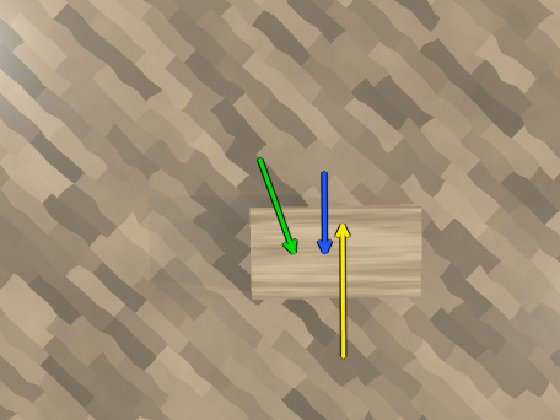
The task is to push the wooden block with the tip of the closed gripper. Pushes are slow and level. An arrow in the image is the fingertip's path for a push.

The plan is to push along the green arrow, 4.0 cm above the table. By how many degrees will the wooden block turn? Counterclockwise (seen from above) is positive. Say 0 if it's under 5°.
24
